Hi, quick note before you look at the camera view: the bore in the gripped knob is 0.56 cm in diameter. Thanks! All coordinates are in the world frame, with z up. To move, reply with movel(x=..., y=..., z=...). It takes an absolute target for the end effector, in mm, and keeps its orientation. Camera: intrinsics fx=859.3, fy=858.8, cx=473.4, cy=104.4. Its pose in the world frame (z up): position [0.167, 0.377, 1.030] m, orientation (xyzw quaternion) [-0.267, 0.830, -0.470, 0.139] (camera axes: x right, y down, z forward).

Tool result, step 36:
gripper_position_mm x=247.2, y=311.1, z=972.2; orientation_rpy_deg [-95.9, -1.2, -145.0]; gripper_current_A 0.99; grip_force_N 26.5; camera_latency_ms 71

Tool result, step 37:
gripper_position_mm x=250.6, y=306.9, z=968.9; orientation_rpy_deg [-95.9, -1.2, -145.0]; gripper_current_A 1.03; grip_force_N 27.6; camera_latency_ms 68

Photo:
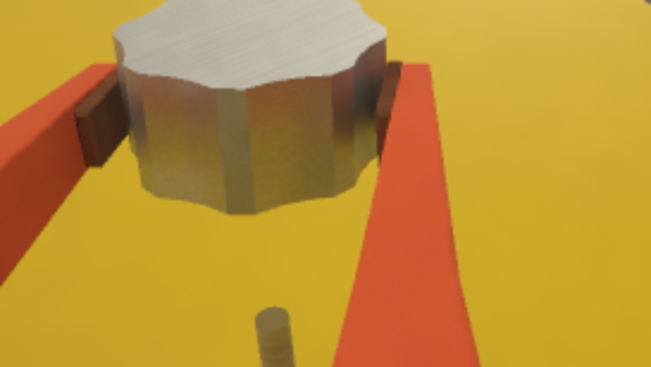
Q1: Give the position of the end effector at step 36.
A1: x=247.2, y=311.1, z=972.2
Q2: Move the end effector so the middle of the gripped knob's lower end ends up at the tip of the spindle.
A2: movel(x=250.4, y=309.4, z=937.8)
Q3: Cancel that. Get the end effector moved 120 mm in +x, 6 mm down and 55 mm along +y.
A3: movel(x=370.6, y=361.9, z=962.9)
